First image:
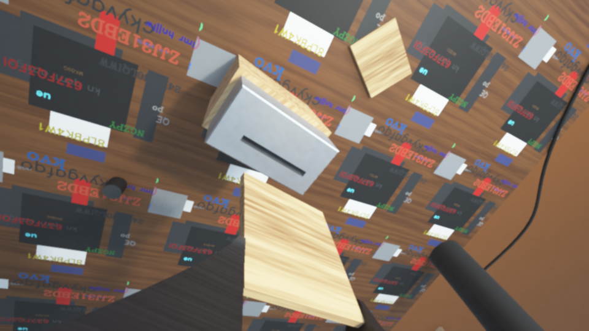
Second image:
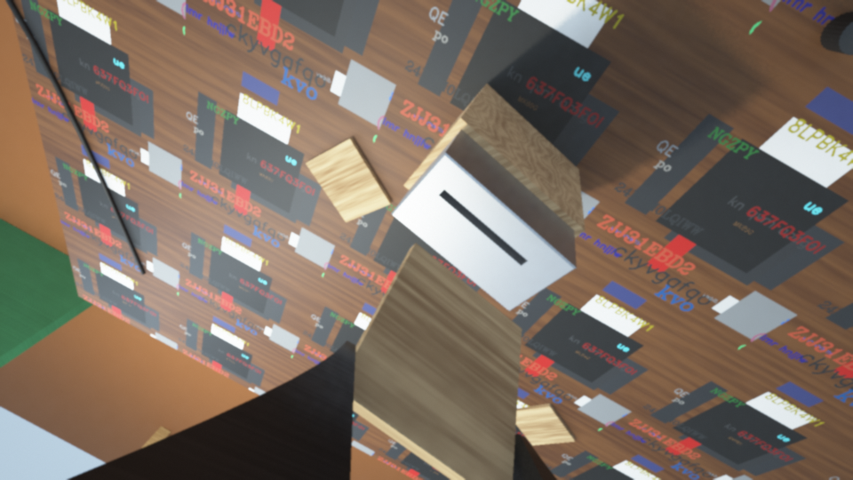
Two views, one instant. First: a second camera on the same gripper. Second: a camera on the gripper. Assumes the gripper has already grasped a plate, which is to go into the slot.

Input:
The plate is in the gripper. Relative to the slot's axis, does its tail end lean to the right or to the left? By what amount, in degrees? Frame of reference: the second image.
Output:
Right, 1°
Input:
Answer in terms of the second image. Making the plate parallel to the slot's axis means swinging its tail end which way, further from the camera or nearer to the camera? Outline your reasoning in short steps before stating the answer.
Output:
If it were straight, the plate would be seen about 42° from end-on
It's seen about 39° from end-on
Its tail end leans 42 - 39 = 3° nearer to the camera, so its leading end points further from the camera
Answer: Further
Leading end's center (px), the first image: (284, 195)
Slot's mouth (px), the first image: (275, 157)
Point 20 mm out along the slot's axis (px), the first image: (279, 172)
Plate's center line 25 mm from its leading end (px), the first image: (292, 232)
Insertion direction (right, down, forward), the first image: [-0.20, -0.46, 0.87]
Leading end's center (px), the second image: (467, 289)
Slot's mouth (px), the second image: (483, 228)
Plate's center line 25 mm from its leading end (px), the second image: (452, 342)
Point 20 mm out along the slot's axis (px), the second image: (475, 254)
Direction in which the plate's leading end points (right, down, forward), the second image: [0.25, -0.49, 0.83]
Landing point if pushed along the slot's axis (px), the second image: (486, 227)
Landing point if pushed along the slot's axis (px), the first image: (273, 158)
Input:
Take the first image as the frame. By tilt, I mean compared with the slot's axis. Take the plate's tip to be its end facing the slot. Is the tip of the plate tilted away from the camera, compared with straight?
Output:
No
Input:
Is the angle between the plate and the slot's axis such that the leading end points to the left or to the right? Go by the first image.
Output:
Right
